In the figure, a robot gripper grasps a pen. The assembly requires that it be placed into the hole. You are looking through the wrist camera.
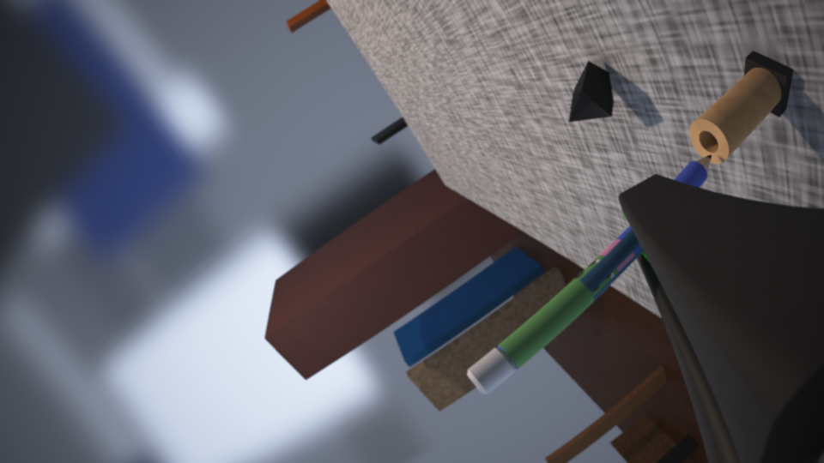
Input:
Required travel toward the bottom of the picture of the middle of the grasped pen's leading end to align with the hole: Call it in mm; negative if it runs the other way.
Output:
-3.8
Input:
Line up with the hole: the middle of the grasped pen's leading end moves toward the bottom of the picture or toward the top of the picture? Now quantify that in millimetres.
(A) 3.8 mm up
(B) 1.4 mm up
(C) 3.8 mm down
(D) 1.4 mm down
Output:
A
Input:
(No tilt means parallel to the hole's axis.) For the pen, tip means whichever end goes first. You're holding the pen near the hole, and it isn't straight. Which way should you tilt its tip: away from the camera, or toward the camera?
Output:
toward
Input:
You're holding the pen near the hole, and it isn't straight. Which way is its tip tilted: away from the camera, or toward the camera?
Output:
away
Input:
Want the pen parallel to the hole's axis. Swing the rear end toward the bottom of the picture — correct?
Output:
no
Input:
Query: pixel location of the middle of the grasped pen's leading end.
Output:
[710, 155]
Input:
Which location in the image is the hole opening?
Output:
[708, 141]
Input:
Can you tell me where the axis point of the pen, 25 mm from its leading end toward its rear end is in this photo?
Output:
[674, 197]
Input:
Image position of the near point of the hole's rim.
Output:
[714, 136]
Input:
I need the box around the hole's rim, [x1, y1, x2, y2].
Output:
[698, 130, 718, 152]
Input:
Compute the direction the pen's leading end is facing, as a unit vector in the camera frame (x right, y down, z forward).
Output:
[0.79, -0.60, 0.13]
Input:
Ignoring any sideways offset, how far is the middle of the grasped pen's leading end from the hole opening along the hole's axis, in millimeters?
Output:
2.5 mm
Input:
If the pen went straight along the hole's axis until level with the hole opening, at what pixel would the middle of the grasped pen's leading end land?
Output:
[714, 152]
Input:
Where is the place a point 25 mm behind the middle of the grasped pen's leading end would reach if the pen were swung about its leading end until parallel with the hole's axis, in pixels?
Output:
[668, 195]
